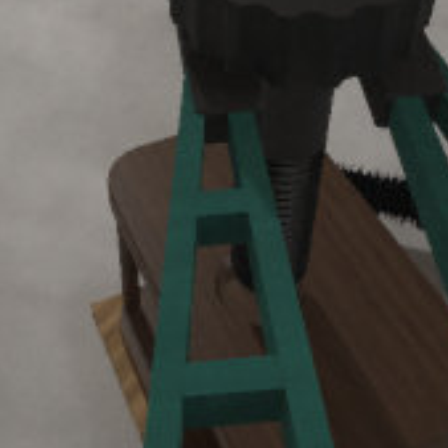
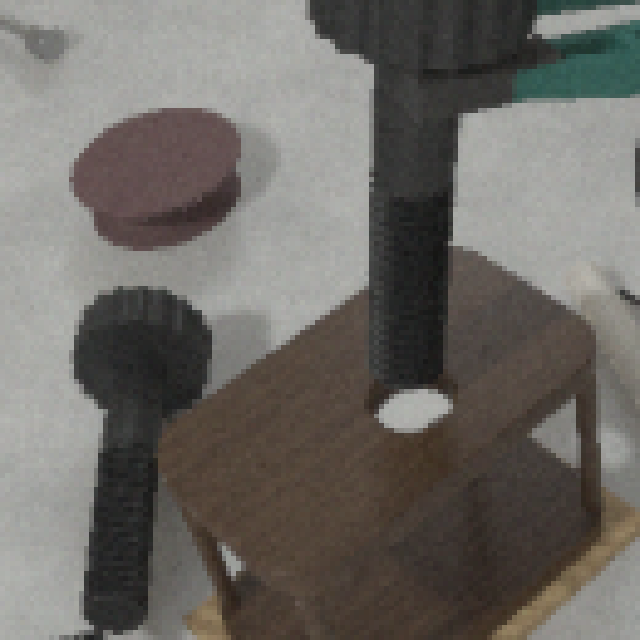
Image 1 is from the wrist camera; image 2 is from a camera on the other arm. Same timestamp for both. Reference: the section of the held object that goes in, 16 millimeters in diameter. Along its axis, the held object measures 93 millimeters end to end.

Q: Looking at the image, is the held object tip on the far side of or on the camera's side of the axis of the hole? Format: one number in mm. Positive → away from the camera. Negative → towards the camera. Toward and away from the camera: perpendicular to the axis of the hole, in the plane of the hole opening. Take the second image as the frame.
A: 1.5
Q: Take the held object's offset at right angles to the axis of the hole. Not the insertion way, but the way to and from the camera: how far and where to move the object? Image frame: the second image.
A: 1.5 mm closer to the camera
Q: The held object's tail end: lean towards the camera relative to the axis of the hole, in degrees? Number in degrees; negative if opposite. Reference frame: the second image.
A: -1.7
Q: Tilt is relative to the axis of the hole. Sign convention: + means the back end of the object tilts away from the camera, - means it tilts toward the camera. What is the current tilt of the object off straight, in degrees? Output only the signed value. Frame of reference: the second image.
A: +1.7
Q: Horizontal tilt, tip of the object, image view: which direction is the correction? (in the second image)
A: Right
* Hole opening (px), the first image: (259, 285)
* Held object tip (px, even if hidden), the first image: (268, 263)
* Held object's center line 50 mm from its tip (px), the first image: (282, 114)
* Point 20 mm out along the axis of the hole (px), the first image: (262, 222)
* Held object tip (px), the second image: (405, 366)
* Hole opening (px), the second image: (411, 396)
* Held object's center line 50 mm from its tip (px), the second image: (413, 160)
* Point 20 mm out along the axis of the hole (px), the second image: (399, 327)
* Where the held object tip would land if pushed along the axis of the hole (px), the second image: (410, 391)
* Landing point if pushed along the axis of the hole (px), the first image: (266, 286)
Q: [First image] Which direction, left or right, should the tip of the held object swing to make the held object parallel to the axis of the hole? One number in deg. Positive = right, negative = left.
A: 1.1
